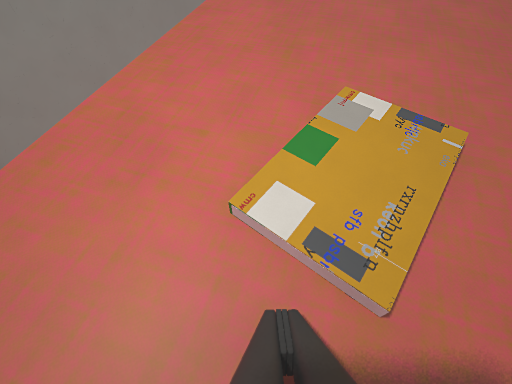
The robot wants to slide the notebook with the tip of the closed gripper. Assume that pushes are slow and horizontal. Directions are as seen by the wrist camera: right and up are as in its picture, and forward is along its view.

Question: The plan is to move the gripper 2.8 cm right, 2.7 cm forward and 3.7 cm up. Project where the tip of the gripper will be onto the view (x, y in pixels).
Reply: [329, 222]

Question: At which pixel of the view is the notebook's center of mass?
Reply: [357, 170]

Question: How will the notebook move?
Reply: It slides along with almost no turn.

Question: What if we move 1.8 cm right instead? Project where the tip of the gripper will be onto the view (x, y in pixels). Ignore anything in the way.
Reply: [324, 318]

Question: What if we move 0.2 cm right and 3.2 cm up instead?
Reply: [285, 241]

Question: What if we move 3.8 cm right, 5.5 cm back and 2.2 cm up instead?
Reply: [495, 343]
